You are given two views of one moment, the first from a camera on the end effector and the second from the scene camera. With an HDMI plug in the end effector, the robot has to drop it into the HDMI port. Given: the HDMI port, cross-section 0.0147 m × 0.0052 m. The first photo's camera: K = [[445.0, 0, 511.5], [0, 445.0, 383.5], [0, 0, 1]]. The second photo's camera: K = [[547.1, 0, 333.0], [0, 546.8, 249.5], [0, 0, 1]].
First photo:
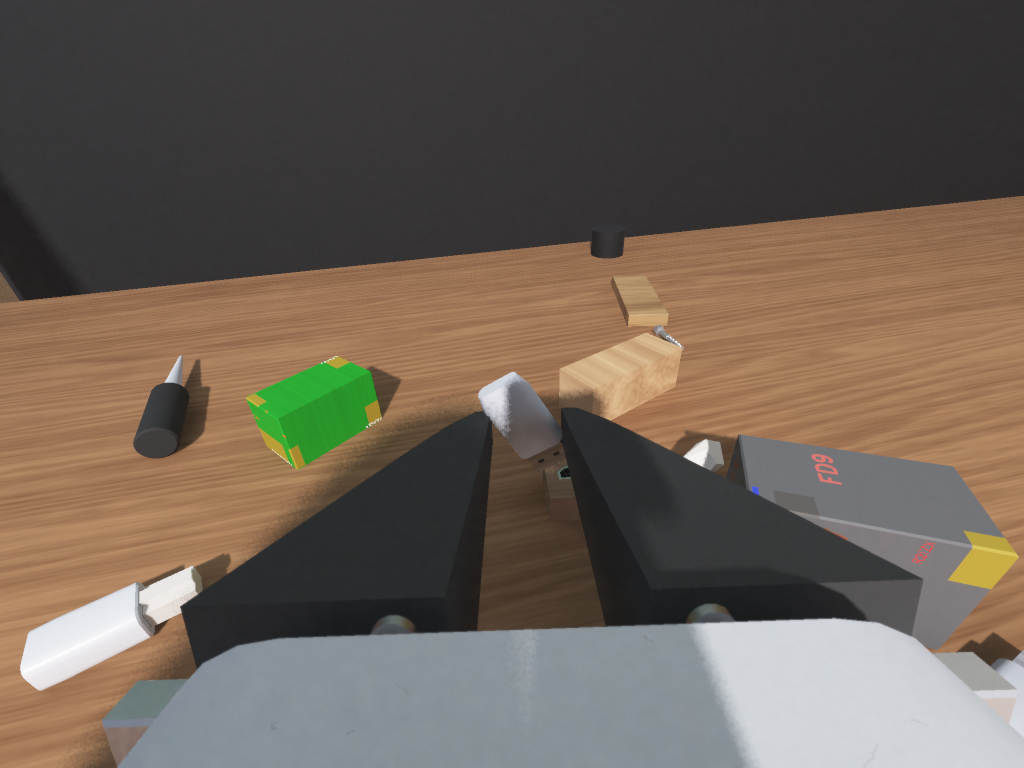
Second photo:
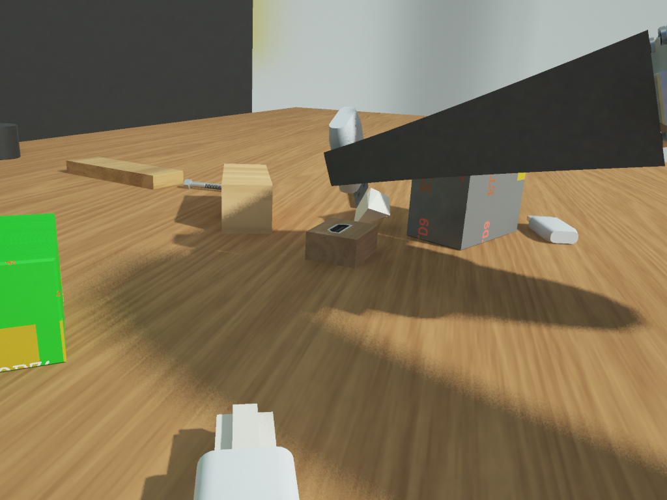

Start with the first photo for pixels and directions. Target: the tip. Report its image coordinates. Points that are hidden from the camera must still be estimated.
(554, 460)
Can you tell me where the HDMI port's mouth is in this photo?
(577, 471)
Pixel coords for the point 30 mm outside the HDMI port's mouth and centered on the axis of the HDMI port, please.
(580, 412)
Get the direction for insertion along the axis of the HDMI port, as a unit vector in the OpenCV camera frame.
[0.04, 0.85, 0.53]
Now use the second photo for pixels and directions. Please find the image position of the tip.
(357, 197)
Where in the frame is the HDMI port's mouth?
(339, 228)
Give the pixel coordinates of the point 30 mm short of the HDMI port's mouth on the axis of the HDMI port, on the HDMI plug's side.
(342, 162)
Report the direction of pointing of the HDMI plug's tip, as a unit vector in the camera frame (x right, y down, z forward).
[0.18, 0.71, 0.68]
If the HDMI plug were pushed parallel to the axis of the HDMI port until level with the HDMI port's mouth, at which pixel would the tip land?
(355, 238)
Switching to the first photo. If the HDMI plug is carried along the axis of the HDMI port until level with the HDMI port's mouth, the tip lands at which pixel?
(553, 495)
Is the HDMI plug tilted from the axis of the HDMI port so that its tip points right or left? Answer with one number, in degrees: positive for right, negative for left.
29
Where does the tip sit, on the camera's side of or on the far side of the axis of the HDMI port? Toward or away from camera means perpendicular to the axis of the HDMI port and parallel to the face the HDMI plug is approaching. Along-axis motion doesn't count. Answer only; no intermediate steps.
Camera's side
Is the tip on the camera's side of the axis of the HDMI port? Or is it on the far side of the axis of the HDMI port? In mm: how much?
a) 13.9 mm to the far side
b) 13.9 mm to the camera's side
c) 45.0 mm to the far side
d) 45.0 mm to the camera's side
b
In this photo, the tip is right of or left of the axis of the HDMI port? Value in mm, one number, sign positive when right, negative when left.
-9.3
